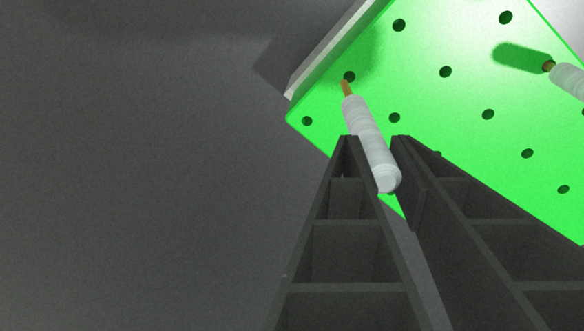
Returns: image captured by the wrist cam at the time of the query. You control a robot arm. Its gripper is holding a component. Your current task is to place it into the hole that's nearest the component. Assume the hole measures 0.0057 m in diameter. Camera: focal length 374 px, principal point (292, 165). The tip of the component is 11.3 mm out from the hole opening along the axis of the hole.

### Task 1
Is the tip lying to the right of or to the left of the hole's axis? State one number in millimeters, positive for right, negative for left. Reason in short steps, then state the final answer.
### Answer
Tip at (342, 79), hole at (349, 76)
Gap along the axis ≈ 11.3 mm
Pushed straight in, it lands at (342, 72)
Its miss has a component of 6.9 px left
Scale that way ≈ 2.15 px/mm
Offset = 6.9 / 2.15 = 3.2 mm
=> -3.2

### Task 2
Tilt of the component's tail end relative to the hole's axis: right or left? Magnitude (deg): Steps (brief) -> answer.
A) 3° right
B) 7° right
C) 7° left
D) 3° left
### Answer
Tip at (342, 79)
50 mm back along its center line: (362, 128)
If it were straight, that would be at (342, 125)
The difference has a component of 20.1 px right
At about 3.07 px/mm, that's 20.1 / 3.07 = 6.5 mm
Its tail end leans asin(6.5 / 50) = 7° that way, so its tip points left
=> B

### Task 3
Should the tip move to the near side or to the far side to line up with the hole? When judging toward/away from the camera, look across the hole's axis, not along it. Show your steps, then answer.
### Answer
Tip at (342, 79), hole at (349, 76)
Gap along the axis ≈ 11.3 mm
Pushed straight in, it lands at (342, 72)
Its miss has a component of 5.1 px to the near side
Scale that way ≈ 2.09 px/mm
Offset = 5.1 / 2.09 = 2.4 mm
=> Far side

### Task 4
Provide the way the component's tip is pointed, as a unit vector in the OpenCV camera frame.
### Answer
[-0.02, -0.52, 0.86]
